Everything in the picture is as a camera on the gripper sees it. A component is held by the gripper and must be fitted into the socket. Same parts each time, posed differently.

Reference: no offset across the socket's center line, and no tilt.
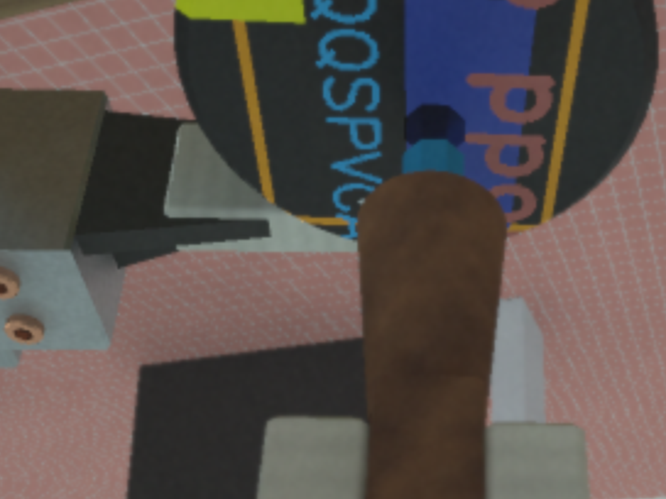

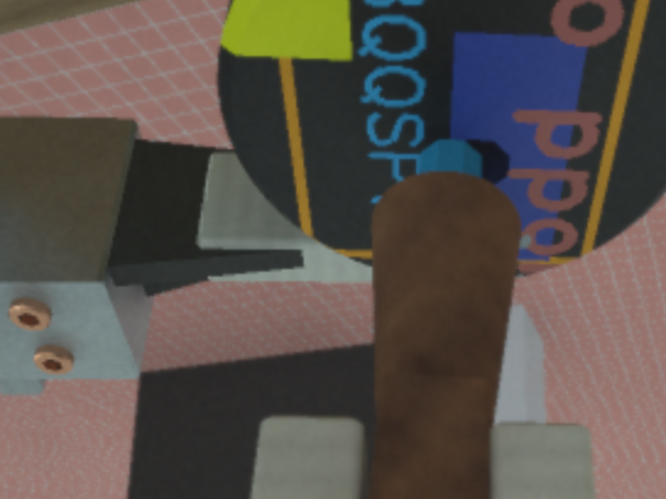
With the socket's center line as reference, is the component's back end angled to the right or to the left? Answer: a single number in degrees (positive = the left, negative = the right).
2.0
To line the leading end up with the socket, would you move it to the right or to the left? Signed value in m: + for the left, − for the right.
-0.0024
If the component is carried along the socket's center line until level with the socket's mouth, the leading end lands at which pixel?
[450, 156]

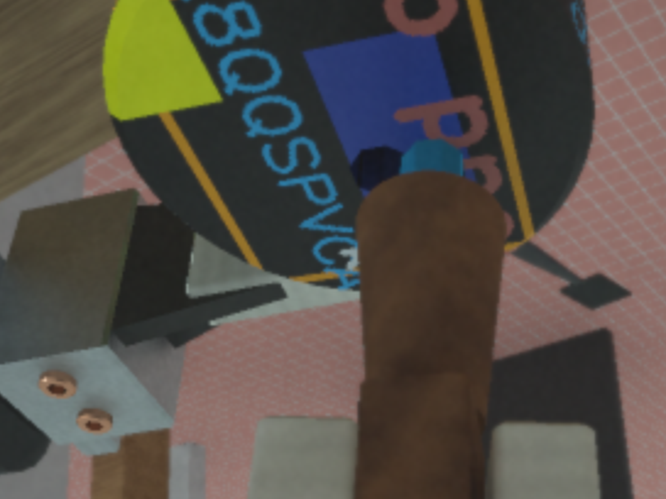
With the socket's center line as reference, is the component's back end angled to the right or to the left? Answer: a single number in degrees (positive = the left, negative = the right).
0.0
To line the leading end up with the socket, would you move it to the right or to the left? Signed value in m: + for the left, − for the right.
0.0044
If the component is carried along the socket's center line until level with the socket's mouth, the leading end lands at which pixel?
[433, 160]

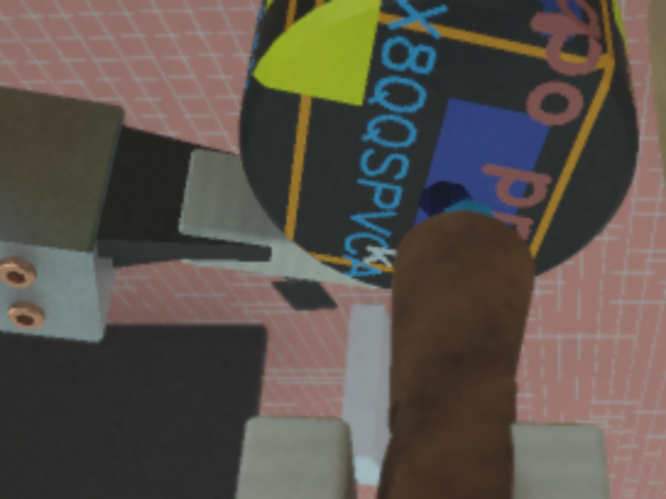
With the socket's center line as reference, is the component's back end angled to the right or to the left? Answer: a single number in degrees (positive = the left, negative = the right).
4.0
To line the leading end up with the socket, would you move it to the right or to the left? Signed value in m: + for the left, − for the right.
0.0024
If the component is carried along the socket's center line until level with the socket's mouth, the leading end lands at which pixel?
[469, 138]

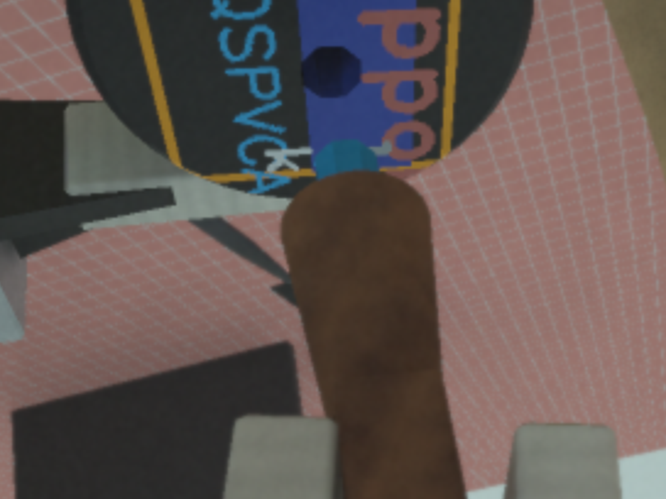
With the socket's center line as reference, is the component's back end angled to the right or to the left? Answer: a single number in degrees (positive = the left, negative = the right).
-0.1
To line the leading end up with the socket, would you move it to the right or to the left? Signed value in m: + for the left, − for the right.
0.0000
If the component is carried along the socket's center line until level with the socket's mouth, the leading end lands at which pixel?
[331, 72]

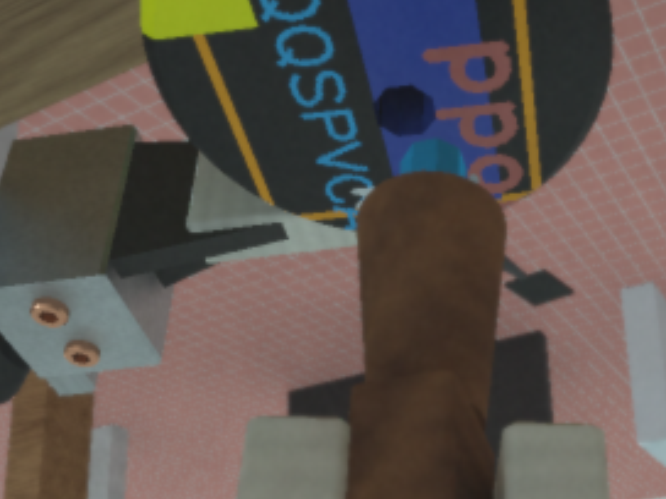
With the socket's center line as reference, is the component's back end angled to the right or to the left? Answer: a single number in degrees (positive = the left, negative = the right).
0.0
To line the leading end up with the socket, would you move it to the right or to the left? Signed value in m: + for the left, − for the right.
0.0028
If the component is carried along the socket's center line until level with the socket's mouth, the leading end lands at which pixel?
[435, 107]

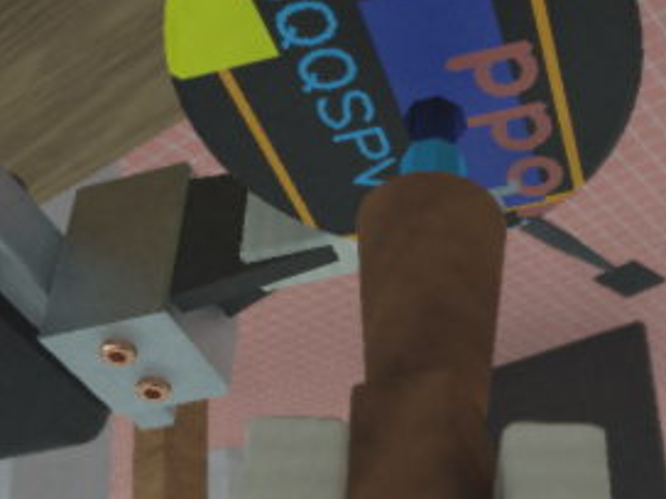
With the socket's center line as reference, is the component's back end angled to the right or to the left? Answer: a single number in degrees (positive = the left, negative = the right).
0.0
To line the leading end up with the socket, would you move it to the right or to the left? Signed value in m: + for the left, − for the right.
0.0000
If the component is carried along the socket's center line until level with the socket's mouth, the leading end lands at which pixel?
[434, 122]

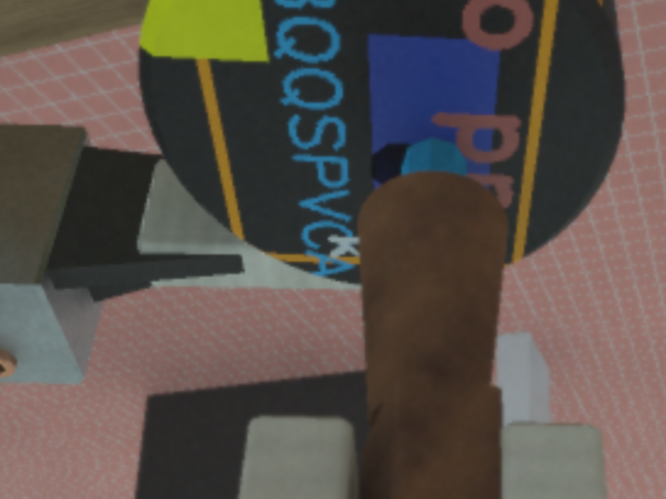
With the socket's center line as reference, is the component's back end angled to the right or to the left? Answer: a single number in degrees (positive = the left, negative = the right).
-1.0
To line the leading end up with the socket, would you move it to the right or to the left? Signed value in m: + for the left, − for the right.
0.0028
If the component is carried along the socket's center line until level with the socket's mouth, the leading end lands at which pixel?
[434, 155]
